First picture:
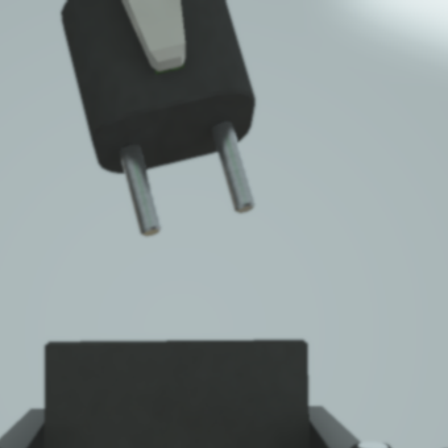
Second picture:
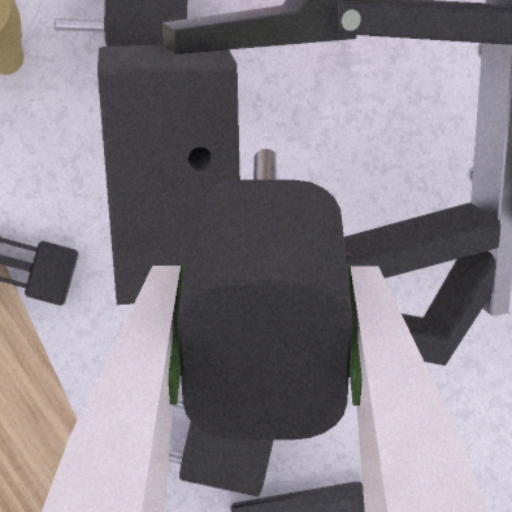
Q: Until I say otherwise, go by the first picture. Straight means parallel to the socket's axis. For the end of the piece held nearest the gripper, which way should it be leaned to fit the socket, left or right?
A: right
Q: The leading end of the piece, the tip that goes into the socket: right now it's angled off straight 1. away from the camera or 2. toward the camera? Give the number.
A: 2
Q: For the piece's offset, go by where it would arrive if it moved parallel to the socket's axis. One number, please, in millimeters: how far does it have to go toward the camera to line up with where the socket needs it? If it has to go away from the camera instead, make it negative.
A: -10.5 mm
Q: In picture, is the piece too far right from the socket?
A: Yes
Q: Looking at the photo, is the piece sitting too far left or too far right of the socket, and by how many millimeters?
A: Too far right, 7.4 mm
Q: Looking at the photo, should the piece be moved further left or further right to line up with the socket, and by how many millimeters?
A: Further left, 7.4 mm
